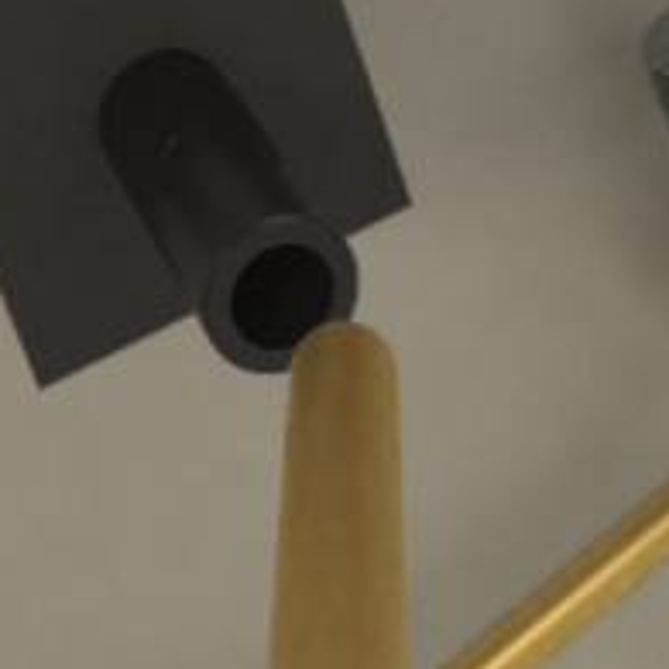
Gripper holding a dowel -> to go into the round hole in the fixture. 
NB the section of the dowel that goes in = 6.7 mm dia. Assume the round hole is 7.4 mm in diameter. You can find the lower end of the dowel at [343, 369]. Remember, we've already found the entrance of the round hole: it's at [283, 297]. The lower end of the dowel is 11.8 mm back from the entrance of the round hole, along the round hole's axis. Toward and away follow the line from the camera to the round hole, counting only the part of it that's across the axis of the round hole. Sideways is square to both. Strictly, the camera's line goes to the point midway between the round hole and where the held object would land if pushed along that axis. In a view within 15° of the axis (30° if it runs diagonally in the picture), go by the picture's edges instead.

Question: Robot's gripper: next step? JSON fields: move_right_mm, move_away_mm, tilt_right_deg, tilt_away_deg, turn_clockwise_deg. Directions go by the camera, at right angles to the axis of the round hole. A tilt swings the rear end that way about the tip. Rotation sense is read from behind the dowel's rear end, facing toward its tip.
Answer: {"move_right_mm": -0.7, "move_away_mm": 0.8, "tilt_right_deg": 14, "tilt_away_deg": 16, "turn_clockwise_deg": 0}
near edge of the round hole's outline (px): [255, 255]
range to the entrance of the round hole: 16.7 cm
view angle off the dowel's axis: 23°
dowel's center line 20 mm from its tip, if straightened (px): [466, 555]
